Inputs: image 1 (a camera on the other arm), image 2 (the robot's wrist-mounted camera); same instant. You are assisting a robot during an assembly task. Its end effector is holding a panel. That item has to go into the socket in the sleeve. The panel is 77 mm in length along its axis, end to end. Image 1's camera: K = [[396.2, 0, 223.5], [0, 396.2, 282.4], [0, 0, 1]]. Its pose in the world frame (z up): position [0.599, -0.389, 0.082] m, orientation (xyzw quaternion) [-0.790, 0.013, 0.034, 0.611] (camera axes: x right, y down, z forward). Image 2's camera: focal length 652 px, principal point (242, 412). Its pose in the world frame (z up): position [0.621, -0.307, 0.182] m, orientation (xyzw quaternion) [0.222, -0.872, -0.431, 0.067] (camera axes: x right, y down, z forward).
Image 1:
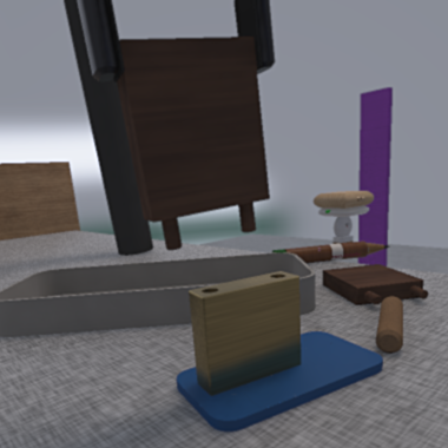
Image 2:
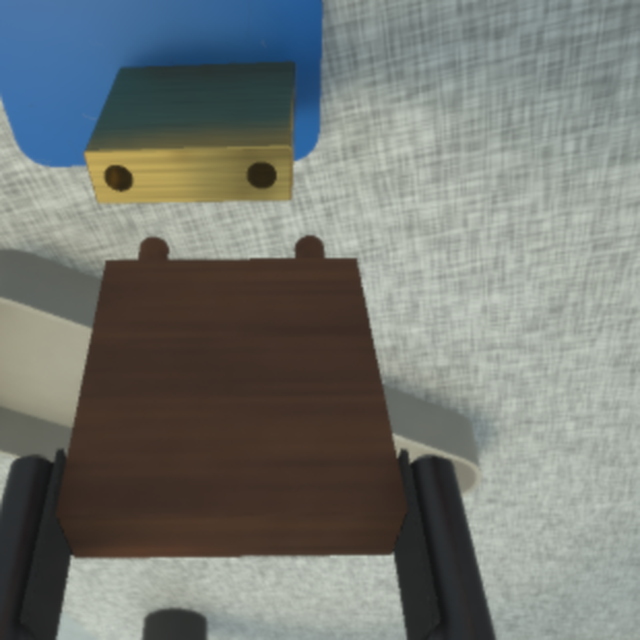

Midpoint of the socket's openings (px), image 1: (245, 282)
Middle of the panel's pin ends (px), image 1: (213, 239)
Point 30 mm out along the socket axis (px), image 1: (241, 216)
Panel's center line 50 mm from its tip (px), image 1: (195, 118)
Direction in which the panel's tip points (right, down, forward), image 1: [0.14, 0.94, 0.31]
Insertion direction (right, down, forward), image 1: [0.07, 0.97, 0.25]
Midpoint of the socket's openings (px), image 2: (189, 177)
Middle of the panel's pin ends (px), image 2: (231, 246)
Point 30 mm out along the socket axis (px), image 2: (172, 252)
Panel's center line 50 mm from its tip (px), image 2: (232, 409)
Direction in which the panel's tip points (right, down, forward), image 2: [-0.01, -0.77, 0.64]
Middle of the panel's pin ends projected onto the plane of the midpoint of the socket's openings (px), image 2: (238, 195)
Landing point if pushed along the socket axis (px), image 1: (216, 285)
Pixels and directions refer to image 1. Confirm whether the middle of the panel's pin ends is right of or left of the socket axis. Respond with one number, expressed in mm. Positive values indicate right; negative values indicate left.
-13
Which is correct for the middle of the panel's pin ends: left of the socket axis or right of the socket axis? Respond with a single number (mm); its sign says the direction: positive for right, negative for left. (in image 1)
-13
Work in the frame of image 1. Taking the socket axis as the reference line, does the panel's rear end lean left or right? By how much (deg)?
Left, 4°
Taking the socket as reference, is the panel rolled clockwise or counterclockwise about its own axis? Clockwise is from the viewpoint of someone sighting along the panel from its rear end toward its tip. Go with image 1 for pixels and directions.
Clockwise
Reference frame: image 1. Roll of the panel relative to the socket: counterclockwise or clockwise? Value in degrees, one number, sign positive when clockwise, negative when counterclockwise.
+4
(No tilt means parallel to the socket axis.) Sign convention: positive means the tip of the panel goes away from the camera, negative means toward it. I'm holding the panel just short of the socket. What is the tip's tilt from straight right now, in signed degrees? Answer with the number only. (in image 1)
3
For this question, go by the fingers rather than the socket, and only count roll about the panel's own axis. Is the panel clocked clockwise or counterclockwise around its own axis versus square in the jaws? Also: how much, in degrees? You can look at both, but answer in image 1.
0°
